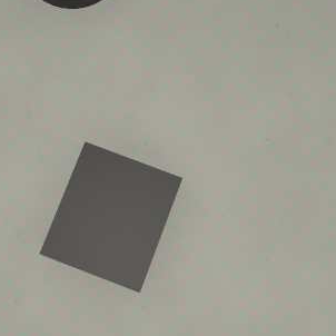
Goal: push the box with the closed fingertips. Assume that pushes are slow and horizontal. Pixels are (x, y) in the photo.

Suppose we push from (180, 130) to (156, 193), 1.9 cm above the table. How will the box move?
It slides, and turns clockwise by about 5° (seen from above).
